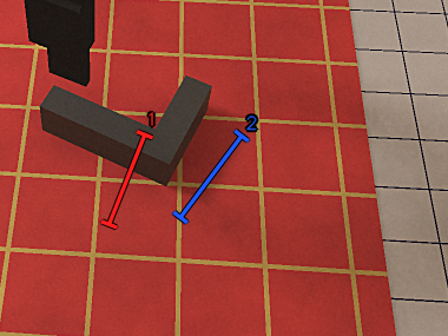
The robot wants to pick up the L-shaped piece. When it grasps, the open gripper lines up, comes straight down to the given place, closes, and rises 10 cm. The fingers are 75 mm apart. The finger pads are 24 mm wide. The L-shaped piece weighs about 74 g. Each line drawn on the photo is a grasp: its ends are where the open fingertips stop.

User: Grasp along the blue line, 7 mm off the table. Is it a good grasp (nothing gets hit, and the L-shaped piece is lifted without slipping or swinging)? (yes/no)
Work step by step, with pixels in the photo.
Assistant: Open fingertips: [180, 217] and [241, 135]
Way in: clear.
Between the pads: nothing. They close 9 mm to the side of it.
Answer: no
